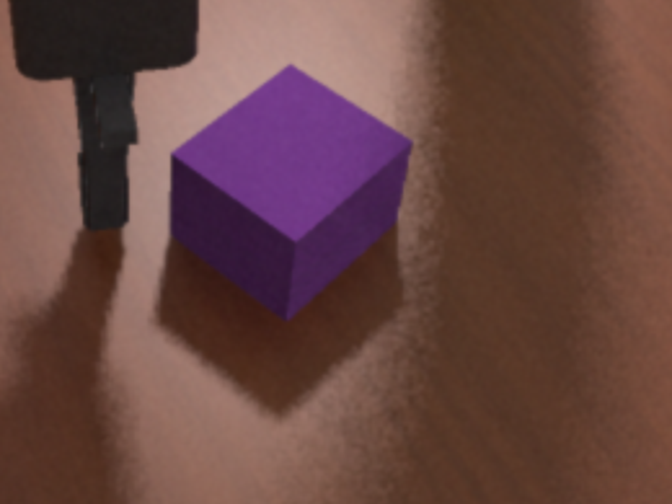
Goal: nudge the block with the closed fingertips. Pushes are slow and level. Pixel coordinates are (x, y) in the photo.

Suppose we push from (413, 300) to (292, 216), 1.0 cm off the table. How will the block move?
It slides along with almost no turn.
